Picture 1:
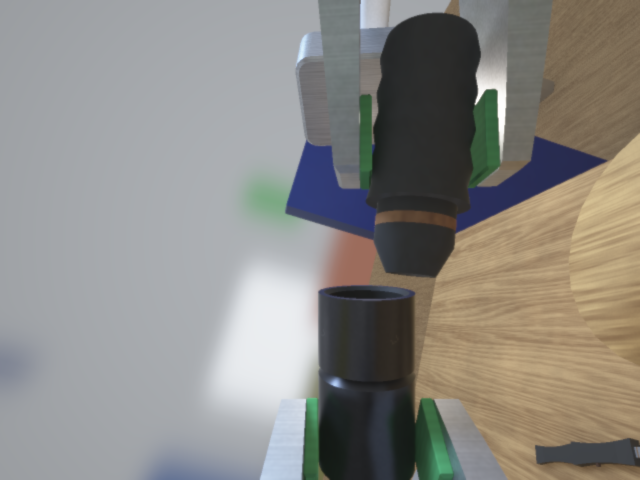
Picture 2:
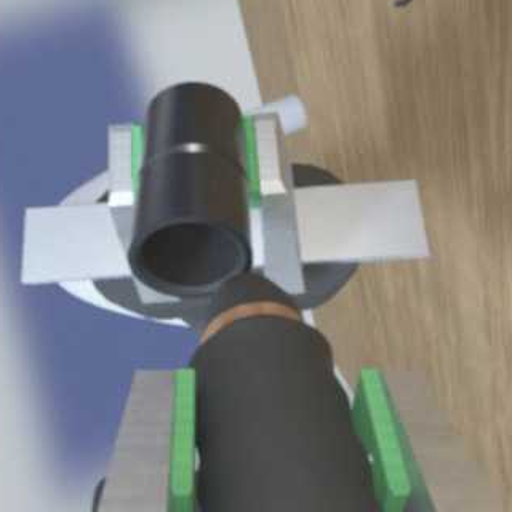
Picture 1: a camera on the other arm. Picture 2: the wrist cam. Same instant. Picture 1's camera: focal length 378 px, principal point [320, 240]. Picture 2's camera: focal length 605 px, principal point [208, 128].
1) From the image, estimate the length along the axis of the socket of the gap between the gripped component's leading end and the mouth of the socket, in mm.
4.0
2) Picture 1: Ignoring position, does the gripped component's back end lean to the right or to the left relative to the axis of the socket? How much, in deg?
5° right
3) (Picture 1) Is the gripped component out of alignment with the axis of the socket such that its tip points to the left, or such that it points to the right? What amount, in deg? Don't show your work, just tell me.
5° left
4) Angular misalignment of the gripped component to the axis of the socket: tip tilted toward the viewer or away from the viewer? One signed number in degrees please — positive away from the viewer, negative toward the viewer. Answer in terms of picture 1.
-9
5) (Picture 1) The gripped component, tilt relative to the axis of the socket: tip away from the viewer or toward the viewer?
toward
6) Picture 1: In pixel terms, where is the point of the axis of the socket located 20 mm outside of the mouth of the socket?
[366, 195]
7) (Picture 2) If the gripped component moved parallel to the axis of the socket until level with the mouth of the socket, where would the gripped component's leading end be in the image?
[243, 274]
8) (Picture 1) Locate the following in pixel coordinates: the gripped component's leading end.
[410, 274]
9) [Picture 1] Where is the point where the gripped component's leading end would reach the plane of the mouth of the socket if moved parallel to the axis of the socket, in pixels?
[410, 295]
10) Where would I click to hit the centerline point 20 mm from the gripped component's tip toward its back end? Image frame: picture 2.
[268, 408]
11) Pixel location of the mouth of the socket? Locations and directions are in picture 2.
[190, 260]
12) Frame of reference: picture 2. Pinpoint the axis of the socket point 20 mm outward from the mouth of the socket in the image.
[187, 379]
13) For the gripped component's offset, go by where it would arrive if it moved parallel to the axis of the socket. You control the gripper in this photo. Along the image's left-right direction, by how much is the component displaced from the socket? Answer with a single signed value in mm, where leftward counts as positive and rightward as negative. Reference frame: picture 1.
-8.8 mm
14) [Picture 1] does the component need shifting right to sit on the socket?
no
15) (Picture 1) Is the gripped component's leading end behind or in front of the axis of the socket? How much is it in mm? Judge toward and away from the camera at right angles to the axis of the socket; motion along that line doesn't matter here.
3.1 mm in front
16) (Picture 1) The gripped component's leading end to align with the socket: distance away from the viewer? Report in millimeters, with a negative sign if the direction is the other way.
+3.1
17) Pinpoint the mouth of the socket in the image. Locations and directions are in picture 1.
[366, 291]
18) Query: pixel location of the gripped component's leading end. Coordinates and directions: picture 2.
[244, 295]
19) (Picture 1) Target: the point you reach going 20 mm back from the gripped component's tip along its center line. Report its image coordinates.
[418, 176]
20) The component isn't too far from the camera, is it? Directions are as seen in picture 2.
Yes, it is.
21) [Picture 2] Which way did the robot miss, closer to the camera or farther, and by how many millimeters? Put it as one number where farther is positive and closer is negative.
+3.9 mm
